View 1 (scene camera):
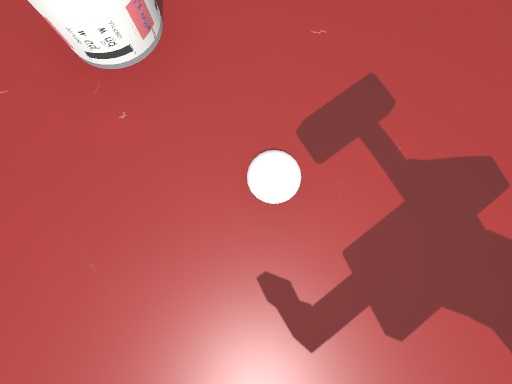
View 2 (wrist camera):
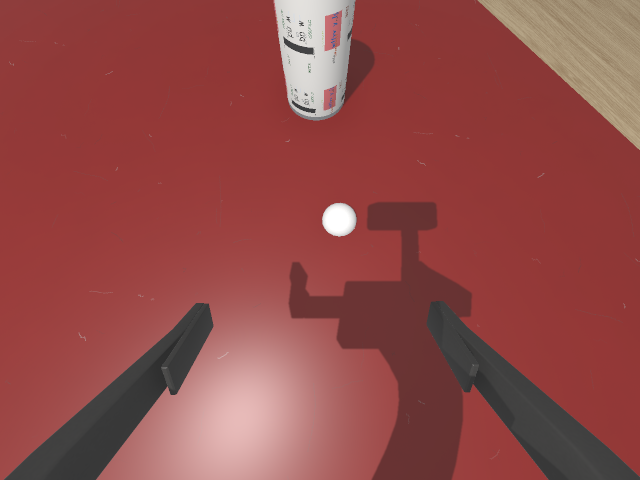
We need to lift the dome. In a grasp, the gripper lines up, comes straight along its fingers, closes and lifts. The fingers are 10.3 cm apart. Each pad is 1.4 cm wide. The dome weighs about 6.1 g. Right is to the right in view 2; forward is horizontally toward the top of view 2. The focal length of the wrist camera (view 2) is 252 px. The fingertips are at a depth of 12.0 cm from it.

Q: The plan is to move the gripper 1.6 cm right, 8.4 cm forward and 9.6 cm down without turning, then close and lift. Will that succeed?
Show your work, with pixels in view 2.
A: Open fingertips: (282, 222) and (392, 221)
Their height above the table: 1.3 cm
Way in: clear.
The fingers overlap it by 0.3 cm from their tips.
They meet a corner or a slope.
That's too steep for friction to hold.
Answer: No.

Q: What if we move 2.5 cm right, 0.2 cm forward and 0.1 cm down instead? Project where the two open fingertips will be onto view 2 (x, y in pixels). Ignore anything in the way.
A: (265, 309) and (478, 307)

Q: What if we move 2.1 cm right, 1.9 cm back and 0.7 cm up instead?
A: (249, 361) and (490, 359)

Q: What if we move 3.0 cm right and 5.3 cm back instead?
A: (268, 448) and (516, 446)

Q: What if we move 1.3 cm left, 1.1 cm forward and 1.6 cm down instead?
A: (201, 293) and (389, 291)

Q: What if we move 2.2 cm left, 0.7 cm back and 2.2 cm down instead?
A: (186, 328) and (373, 326)

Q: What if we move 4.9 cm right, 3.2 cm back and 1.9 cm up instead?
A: (314, 403) and (593, 401)

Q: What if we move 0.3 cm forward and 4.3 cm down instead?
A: (239, 309) and (400, 308)

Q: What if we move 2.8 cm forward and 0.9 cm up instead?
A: (211, 253) and (428, 251)
